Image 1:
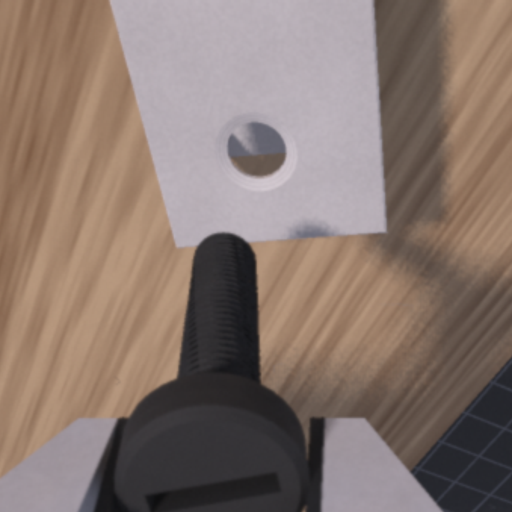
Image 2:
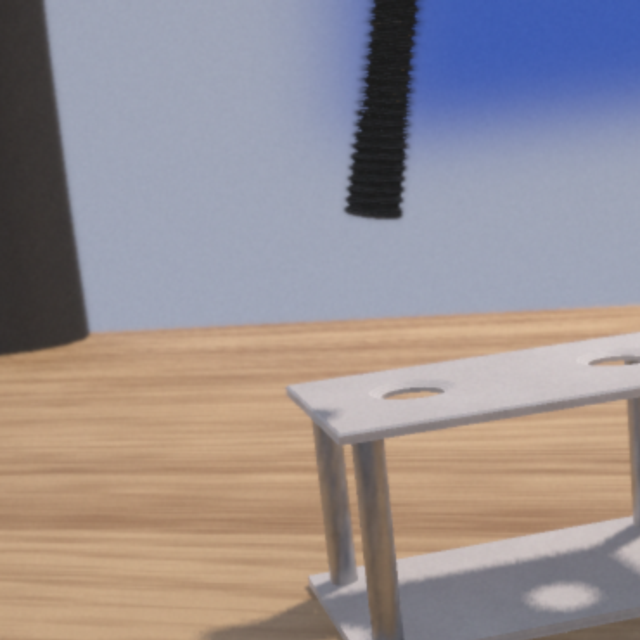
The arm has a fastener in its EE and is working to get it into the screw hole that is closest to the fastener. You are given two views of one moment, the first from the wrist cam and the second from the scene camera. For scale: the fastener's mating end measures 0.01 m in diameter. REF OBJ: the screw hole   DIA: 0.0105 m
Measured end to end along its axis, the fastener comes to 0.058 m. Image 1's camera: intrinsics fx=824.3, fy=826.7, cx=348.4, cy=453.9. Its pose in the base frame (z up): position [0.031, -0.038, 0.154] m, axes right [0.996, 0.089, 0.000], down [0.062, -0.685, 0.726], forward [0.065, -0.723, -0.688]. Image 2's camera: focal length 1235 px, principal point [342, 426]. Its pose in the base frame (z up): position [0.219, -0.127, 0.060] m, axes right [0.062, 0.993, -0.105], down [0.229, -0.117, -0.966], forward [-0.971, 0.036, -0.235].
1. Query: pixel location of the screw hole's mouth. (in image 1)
[256, 153]
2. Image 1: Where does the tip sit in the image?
[225, 261]
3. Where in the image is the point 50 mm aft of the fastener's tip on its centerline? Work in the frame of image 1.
[215, 446]
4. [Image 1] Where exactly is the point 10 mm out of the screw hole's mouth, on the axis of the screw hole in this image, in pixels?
[251, 182]
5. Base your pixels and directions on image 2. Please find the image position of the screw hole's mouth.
[412, 389]
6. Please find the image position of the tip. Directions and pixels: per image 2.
[372, 215]
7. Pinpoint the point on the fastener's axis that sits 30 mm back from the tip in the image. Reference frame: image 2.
[393, 19]
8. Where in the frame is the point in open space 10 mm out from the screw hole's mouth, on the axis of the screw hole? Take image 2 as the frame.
[406, 329]
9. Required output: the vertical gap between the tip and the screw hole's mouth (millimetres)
28.6 mm
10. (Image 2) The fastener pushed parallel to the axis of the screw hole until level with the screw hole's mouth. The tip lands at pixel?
[389, 388]
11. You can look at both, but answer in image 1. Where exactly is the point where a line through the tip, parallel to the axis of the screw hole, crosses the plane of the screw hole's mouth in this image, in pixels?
[241, 170]
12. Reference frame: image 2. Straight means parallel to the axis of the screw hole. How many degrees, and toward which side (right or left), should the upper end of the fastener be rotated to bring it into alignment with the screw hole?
12° to the left
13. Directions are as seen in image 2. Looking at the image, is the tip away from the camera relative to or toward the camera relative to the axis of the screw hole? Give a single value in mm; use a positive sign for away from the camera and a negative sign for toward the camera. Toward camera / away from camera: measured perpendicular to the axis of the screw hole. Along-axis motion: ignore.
2.3
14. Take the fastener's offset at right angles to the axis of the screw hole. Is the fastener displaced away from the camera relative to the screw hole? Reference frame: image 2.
Yes
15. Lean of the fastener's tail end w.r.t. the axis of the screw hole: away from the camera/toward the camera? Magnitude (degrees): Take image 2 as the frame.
Toward, 4°
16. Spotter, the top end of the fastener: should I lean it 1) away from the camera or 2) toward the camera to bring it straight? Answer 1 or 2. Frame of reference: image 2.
1
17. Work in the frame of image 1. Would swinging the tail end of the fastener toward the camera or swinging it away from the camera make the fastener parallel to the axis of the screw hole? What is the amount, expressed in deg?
Away, 12°
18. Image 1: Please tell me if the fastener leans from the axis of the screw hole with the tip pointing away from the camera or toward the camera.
Away
